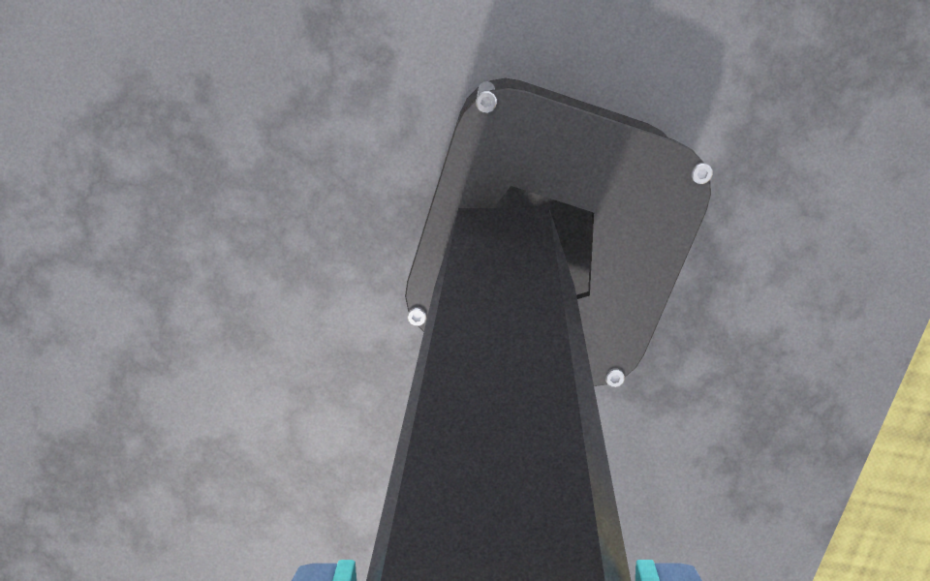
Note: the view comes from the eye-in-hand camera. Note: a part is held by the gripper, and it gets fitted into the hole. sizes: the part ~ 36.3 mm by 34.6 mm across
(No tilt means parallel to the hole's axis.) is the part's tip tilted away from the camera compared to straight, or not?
no
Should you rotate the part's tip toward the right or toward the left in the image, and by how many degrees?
Toward the left, 2.2°
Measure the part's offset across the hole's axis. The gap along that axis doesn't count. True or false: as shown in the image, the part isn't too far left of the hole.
False
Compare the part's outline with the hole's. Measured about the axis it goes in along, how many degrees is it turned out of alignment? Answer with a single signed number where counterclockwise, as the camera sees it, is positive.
+19.1 degrees
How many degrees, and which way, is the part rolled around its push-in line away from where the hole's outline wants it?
19.1° counterclockwise.
